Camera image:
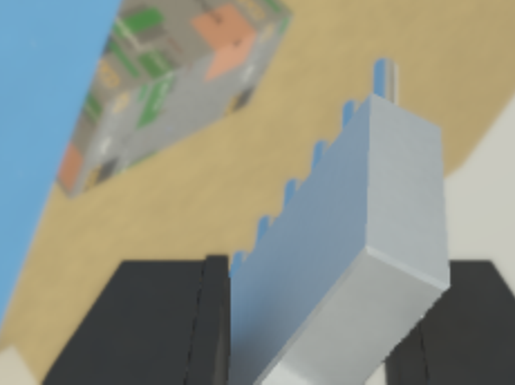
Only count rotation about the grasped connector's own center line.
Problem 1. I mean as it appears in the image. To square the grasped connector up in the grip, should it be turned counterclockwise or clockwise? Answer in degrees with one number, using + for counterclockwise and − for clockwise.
29.4
